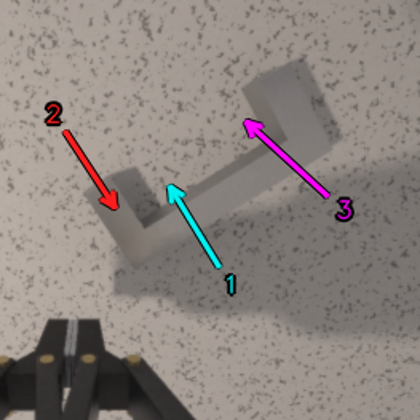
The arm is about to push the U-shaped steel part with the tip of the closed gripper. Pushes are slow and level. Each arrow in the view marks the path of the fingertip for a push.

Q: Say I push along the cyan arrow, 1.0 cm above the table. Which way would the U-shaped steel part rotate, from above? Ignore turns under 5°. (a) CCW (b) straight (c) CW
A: c
